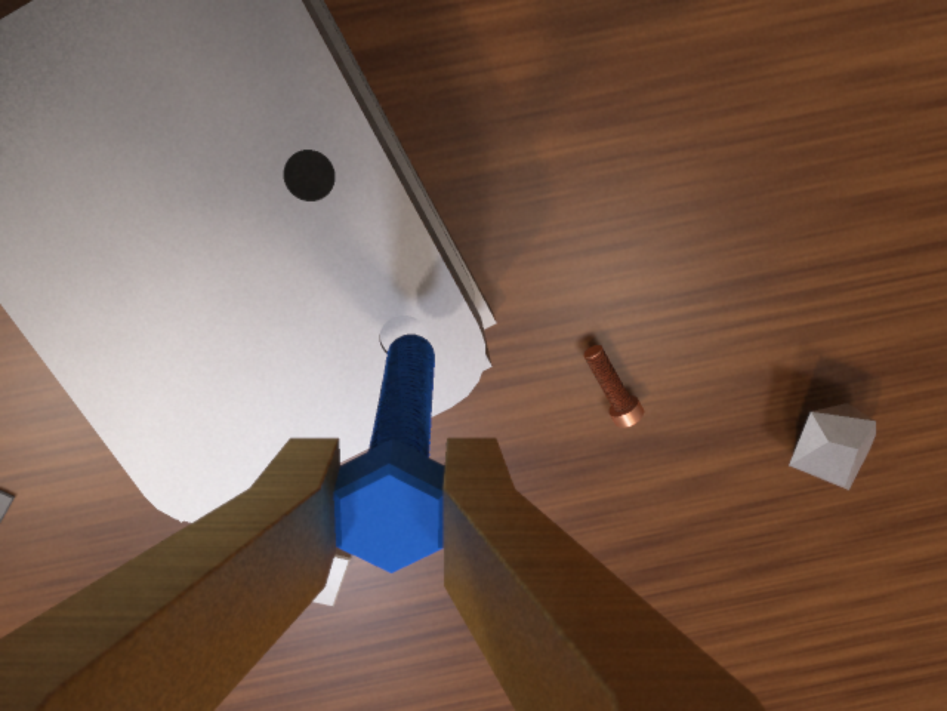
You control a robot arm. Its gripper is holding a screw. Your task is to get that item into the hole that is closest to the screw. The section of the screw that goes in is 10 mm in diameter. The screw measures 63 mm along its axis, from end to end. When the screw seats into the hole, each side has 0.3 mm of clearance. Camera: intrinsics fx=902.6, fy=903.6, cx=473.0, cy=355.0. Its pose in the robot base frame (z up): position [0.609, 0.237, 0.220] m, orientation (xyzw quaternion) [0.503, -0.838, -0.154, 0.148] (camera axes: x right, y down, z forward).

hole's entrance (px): (403, 338)
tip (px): (411, 355)
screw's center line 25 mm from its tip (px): (404, 407)
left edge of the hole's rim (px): (379, 337)
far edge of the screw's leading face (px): (410, 376)
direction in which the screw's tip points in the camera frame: [-0.02, -0.37, 0.93]
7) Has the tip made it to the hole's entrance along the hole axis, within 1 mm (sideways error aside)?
no
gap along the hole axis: 13.9 mm
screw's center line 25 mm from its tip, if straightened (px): (410, 404)
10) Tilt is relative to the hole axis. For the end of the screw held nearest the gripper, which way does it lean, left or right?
left
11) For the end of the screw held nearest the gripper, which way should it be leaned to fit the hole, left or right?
right
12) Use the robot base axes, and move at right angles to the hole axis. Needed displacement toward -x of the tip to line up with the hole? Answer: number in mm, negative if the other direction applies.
0.2
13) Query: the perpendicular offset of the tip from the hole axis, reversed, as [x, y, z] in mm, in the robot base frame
[-0.2, 2.1, 0.0]
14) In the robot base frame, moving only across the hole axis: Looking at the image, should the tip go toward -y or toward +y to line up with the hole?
+y
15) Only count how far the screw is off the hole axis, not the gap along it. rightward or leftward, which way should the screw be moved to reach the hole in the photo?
leftward
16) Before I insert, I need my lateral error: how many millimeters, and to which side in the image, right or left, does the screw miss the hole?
1.7 mm, right
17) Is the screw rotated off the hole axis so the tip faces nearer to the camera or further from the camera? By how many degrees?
1.7° nearer
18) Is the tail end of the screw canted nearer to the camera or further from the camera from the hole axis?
further
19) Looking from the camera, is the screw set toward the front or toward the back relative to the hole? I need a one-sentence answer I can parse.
It is set toward the front.
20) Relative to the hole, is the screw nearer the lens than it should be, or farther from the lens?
Nearer
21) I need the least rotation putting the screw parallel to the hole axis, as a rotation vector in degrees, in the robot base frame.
[3, 0, 0]
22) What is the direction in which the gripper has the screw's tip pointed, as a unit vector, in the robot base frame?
[-0.07, -0.05, -1.00]
